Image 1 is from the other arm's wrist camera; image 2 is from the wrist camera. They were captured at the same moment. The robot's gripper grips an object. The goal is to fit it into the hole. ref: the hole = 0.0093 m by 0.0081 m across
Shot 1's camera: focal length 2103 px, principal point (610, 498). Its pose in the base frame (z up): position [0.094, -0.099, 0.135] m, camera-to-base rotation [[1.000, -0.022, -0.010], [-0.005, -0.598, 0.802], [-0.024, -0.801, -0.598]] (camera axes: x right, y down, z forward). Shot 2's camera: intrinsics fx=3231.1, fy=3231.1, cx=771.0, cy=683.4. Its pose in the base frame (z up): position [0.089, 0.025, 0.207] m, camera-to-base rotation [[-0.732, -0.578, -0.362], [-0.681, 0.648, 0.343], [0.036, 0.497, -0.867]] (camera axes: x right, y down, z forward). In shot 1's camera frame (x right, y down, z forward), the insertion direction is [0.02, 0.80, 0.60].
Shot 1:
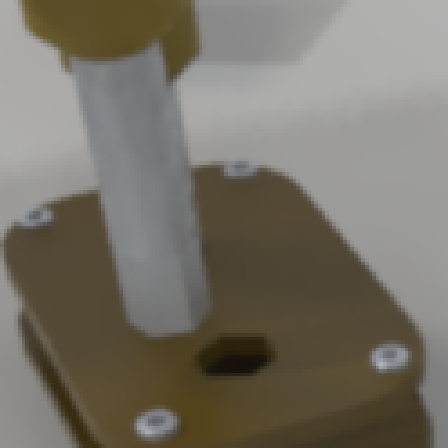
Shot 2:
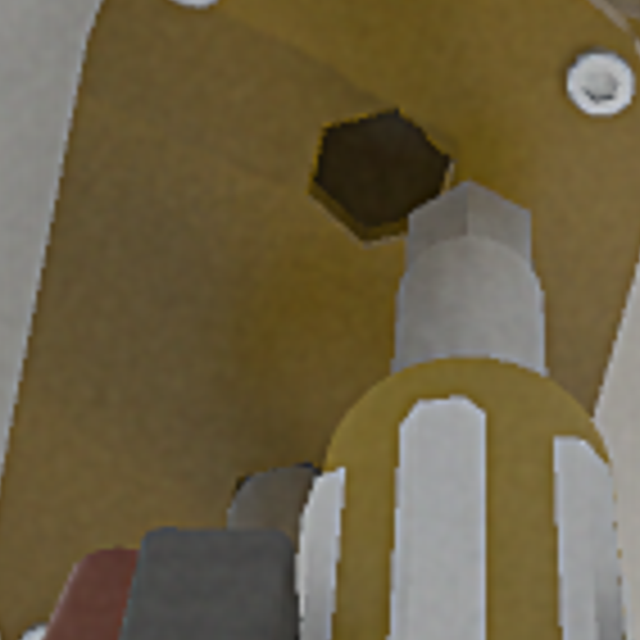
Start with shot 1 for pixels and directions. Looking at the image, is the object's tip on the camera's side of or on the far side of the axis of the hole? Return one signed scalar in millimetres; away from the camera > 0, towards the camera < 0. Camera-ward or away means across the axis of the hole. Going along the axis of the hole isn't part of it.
-1.3
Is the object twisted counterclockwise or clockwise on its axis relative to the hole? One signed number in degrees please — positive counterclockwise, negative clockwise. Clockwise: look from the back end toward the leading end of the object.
16
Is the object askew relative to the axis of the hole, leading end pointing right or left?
right
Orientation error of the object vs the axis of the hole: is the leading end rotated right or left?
right
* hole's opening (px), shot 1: (236, 353)
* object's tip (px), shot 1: (171, 319)
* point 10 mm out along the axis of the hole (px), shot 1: (223, 274)
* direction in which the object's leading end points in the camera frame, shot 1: [0.05, 0.78, 0.63]
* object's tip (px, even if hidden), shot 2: (470, 242)
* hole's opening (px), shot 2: (379, 179)
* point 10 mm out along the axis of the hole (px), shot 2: (368, 238)
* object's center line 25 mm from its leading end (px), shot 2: (469, 409)
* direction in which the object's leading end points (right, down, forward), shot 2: [-0.08, -0.49, 0.87]
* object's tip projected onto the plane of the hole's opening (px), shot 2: (475, 205)
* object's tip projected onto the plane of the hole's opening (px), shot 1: (180, 368)
